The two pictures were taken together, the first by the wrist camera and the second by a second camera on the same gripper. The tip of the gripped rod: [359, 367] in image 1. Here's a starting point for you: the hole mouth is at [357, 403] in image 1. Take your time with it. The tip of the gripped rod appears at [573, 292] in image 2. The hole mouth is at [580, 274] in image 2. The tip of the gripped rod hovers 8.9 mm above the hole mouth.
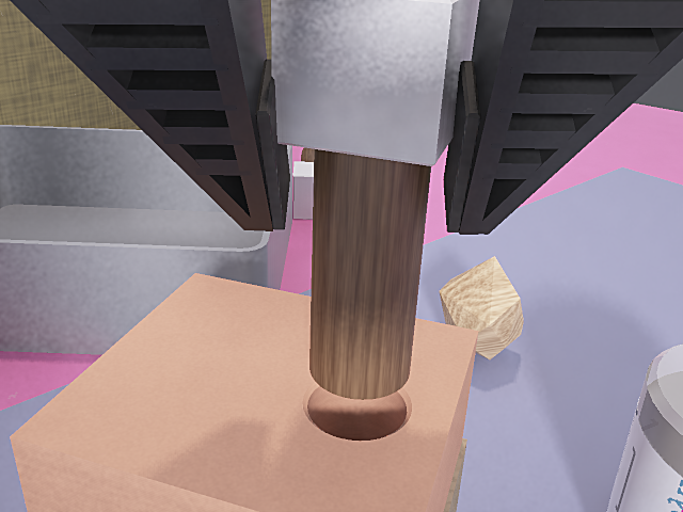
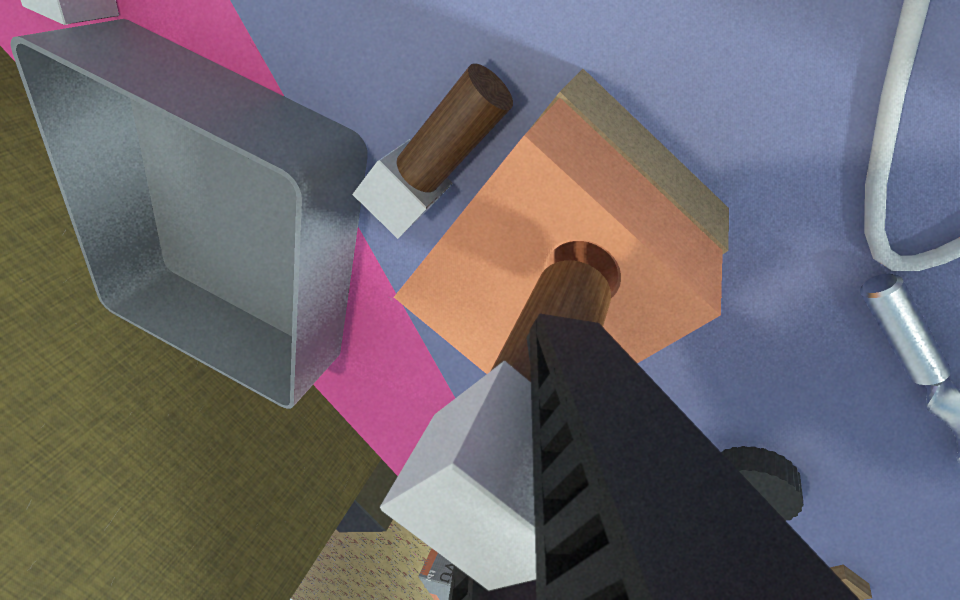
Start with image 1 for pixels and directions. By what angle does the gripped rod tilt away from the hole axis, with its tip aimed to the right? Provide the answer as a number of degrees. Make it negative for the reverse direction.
0
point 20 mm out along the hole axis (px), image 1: [362, 319]
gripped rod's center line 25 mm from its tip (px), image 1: [366, 254]
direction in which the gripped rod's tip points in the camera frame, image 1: [-0.04, 0.89, 0.46]
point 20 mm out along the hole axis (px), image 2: [562, 317]
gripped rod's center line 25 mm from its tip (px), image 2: [548, 353]
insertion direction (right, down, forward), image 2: [0.36, -0.57, 0.74]
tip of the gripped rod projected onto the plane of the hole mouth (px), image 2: [581, 274]
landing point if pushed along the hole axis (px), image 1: [357, 403]
